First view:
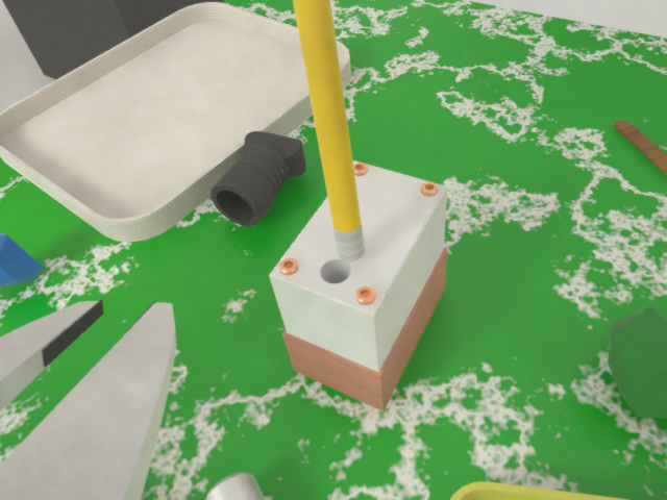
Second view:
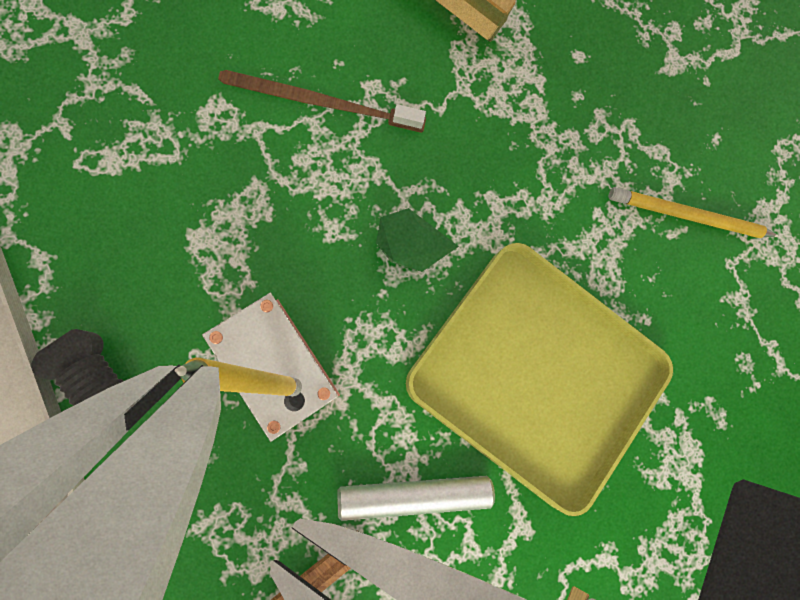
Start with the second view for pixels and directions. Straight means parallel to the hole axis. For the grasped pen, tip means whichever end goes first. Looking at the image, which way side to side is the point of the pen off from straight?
Right

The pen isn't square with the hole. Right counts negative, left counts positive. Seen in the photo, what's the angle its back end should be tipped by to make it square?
-10°

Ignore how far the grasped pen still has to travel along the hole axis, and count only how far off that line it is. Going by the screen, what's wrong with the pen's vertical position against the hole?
It's high

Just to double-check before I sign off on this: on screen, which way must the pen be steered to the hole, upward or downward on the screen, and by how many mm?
Downward, 7.4 mm

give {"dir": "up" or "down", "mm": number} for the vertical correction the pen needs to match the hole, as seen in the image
{"dir": "down", "mm": 7.4}

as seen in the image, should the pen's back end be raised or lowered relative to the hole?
it should be lowered.

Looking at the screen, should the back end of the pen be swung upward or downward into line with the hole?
downward

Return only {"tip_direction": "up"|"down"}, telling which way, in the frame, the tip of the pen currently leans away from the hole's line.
{"tip_direction": "down"}
